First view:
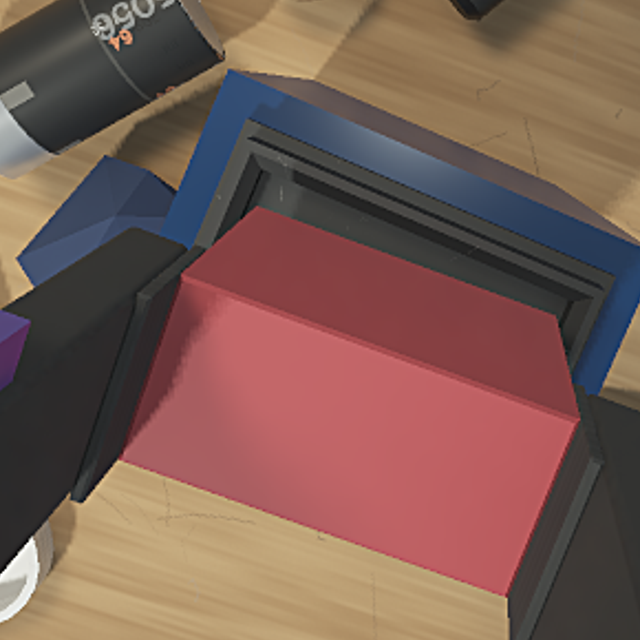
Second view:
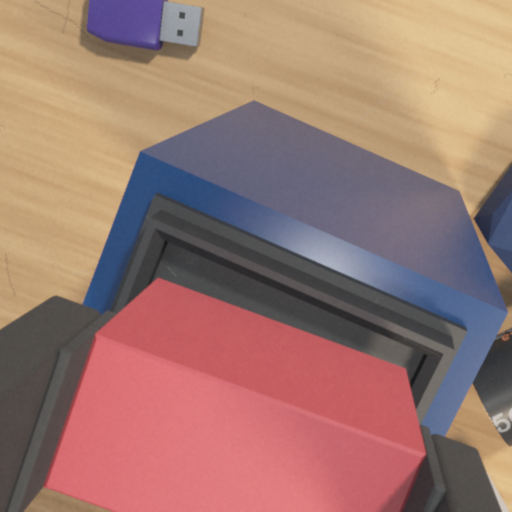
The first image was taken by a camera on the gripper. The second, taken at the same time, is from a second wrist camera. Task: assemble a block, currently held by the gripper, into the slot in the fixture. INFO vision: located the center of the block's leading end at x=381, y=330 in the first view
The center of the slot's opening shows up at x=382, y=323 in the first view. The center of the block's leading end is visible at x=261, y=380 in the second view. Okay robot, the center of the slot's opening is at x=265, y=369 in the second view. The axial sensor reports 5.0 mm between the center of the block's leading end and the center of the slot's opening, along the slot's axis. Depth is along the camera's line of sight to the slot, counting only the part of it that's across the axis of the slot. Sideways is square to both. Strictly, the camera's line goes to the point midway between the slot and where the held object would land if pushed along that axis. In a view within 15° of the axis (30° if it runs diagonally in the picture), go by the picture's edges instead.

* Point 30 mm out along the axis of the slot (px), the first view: x=373, y=378
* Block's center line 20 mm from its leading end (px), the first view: x=366, y=380
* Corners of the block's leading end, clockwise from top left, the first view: x=259, y=209, x=551, y=316, x=499, y=448, x=212, y=344
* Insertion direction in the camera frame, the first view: [-0.05, -0.07, 1.00]
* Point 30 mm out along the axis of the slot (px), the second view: x=235, y=445
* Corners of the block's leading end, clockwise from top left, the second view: x=160, y=280, x=402, y=369, x=358, y=477, x=121, y=391
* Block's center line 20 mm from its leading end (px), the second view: x=248, y=421
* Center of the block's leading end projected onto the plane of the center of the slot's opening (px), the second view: x=265, y=369
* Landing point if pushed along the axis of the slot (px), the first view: x=382, y=322
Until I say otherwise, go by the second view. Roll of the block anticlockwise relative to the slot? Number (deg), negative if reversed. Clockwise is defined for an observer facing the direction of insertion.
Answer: 3
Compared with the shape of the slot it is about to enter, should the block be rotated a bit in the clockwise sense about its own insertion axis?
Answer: Yes
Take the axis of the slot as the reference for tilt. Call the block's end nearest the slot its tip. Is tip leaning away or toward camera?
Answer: away
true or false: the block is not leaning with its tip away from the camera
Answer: false
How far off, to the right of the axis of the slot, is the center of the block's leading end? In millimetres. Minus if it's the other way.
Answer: 0.0
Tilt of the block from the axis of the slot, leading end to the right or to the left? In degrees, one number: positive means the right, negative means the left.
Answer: -1
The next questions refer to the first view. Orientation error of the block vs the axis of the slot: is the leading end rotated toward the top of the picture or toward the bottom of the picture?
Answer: Up
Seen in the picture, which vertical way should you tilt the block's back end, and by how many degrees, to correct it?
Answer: Up, 5°
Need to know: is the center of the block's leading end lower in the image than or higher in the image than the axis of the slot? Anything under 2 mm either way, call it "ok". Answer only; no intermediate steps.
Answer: ok
